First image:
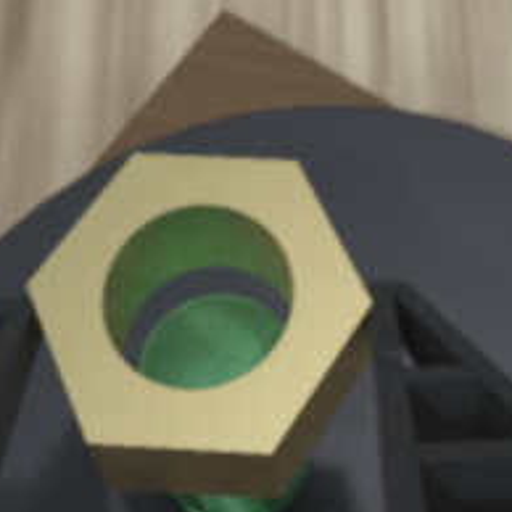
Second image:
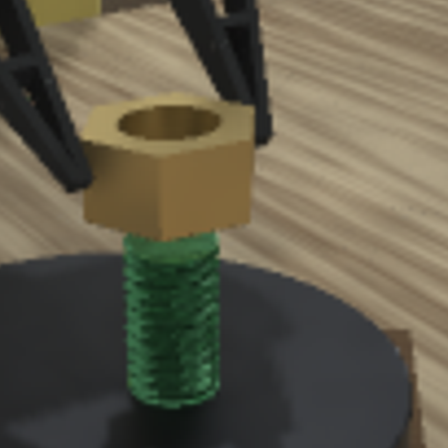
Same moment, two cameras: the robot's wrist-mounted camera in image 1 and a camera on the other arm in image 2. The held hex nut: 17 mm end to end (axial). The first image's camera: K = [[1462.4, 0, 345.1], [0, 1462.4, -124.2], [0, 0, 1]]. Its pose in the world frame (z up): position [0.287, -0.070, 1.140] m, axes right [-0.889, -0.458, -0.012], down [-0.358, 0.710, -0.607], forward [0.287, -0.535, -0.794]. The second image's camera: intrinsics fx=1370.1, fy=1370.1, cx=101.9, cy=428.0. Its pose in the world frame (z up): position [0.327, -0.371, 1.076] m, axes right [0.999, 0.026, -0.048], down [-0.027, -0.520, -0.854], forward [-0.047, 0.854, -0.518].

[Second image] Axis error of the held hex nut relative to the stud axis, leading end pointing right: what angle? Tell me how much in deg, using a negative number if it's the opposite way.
0

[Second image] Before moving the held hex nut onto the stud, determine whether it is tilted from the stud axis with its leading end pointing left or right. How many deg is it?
0 deg
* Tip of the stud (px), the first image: x=217, y=370
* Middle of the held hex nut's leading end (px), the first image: x=212, y=350
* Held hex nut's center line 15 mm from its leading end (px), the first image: x=200, y=300
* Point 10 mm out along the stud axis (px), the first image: x=210, y=340
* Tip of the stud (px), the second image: x=170, y=237
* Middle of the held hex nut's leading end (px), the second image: x=170, y=205
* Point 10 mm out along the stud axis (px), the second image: x=169, y=190
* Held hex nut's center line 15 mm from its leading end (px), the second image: x=169, y=132
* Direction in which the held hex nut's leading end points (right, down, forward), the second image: [0.04, 0.85, 0.52]
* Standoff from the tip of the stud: 6.8 mm
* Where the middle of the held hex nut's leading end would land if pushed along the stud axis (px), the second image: x=171, y=237
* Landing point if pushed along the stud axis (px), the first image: x=216, y=370
